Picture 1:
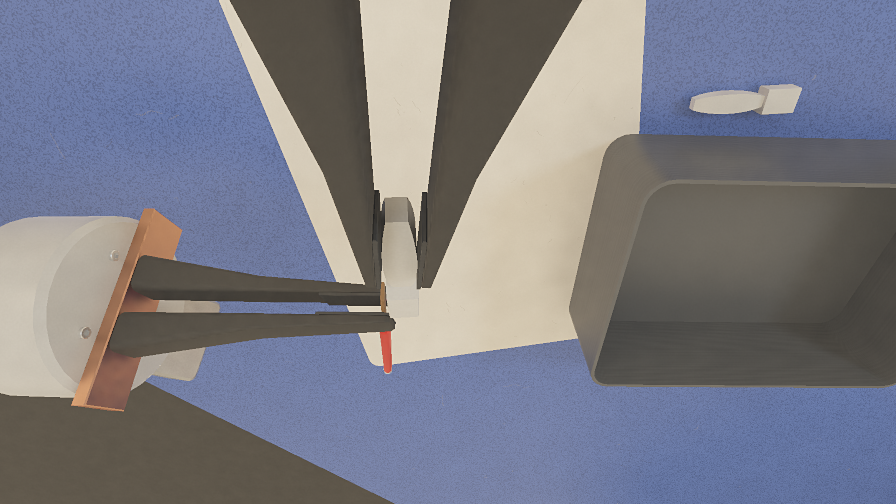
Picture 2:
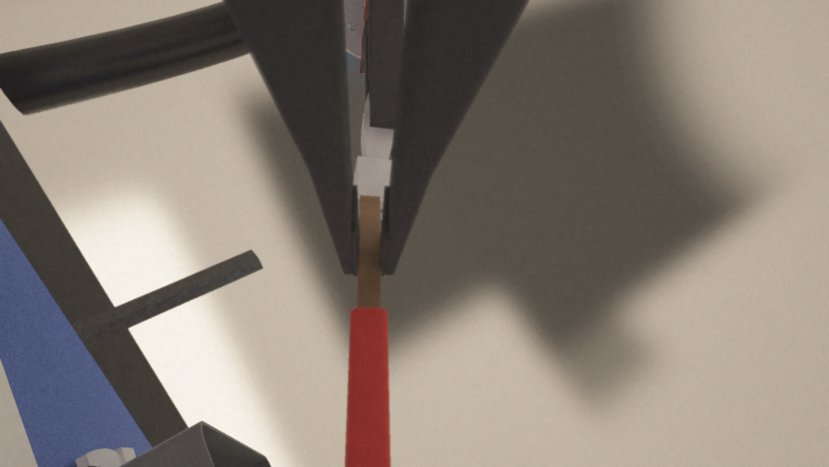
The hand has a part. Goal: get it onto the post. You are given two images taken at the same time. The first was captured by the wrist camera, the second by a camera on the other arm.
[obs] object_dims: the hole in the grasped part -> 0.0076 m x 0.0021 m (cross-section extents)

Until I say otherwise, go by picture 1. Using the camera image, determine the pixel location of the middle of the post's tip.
(382, 290)
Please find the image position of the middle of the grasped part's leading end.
(403, 297)
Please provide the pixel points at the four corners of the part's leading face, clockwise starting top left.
(389, 277), (417, 276), (419, 316), (389, 318)
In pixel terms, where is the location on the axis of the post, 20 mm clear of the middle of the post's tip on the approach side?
(380, 270)
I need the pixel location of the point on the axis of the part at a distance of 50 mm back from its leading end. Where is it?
(398, 238)
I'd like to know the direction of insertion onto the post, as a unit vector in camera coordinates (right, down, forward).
[-0.12, 0.42, 0.90]
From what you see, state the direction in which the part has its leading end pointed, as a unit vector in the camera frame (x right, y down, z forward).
[-0.07, 0.41, 0.91]
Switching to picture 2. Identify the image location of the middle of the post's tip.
(369, 197)
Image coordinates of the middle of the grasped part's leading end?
(375, 210)
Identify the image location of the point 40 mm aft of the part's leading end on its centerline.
(377, 134)
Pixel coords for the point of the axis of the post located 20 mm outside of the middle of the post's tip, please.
(370, 157)
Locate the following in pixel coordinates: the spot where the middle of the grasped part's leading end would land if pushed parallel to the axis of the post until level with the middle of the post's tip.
(375, 212)
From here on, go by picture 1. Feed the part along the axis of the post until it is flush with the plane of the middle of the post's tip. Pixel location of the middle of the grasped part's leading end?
(403, 297)
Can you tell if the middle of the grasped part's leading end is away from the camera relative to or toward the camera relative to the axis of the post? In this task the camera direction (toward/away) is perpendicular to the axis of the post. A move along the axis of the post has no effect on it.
Toward
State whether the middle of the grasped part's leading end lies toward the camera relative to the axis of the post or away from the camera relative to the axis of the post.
Toward
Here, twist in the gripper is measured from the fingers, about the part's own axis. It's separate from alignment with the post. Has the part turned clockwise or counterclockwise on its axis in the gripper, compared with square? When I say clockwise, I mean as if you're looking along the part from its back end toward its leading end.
Counterclockwise
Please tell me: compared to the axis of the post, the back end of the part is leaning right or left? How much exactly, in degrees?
Left, 2.5 deg
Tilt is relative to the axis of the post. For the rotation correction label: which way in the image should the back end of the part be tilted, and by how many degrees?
Right, 2.5°
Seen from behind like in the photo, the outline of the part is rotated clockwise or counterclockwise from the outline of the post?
counterclockwise
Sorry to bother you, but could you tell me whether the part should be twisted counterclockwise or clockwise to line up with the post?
Clockwise
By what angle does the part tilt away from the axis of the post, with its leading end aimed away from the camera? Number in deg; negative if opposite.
0.6
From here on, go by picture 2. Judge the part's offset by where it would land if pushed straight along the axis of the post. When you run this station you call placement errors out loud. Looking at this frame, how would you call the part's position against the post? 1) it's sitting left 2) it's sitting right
2
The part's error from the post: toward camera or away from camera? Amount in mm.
Away from camera, 8.4 mm.
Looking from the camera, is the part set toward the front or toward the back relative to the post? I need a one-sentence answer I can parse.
It is set toward the back.
